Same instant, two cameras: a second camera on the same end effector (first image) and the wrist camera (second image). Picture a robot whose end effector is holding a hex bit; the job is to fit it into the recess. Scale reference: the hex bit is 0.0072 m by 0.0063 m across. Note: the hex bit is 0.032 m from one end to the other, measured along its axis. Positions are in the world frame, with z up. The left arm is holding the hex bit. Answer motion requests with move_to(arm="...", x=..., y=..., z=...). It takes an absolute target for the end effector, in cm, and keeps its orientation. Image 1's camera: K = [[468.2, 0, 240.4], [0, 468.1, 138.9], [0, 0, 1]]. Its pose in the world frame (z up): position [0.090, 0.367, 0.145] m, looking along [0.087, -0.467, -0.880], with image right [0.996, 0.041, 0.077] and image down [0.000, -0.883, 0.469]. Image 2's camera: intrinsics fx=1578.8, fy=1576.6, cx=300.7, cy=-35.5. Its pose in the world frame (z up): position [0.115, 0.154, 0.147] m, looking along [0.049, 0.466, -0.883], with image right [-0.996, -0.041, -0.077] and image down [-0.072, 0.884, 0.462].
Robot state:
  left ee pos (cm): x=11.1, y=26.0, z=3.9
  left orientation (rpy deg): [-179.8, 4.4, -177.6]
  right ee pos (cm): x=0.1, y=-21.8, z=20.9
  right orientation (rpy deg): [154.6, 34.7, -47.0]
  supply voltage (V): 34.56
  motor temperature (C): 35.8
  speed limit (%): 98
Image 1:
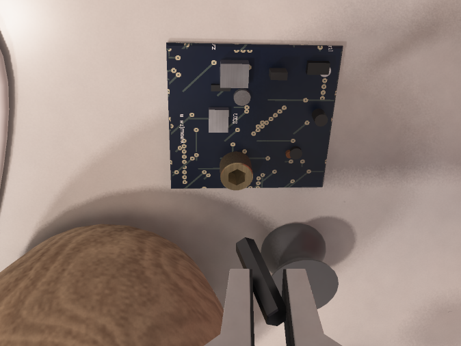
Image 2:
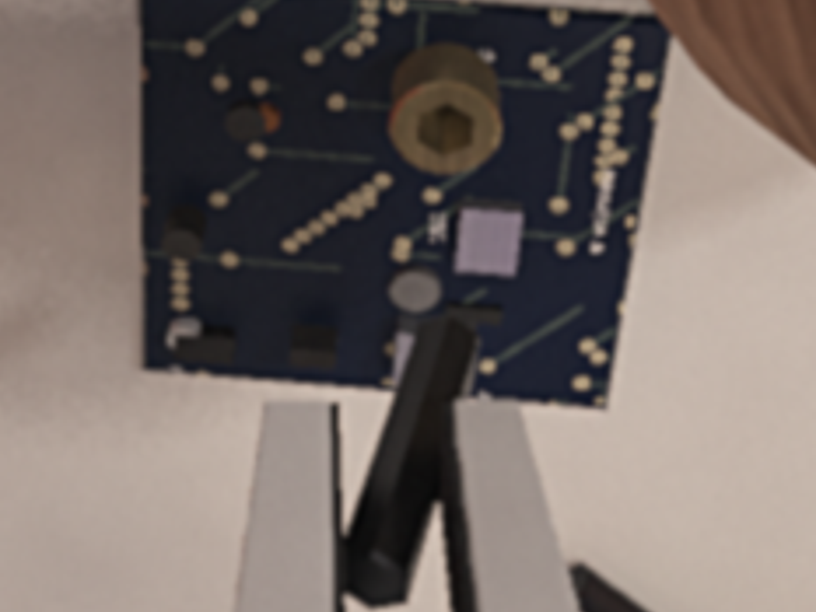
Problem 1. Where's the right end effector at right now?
x=0.1, y=-21.8, z=20.9

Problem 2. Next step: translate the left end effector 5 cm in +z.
move_to(arm="left", x=11.1, y=26.0, z=8.9)

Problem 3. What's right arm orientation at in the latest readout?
[154.6, 34.7, -47.0]
